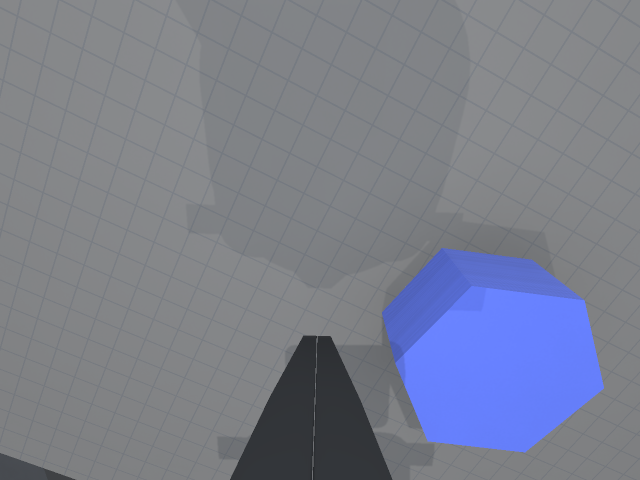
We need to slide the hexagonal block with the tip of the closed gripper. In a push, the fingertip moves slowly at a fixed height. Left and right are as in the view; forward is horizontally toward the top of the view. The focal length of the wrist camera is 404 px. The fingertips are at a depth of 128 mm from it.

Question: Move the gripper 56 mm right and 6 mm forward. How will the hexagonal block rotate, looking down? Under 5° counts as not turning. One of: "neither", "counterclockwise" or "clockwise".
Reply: clockwise

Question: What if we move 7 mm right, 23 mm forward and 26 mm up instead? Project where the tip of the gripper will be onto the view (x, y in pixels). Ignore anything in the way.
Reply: (344, 321)

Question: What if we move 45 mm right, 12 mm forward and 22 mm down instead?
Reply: (444, 279)

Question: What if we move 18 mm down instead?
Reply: (317, 314)
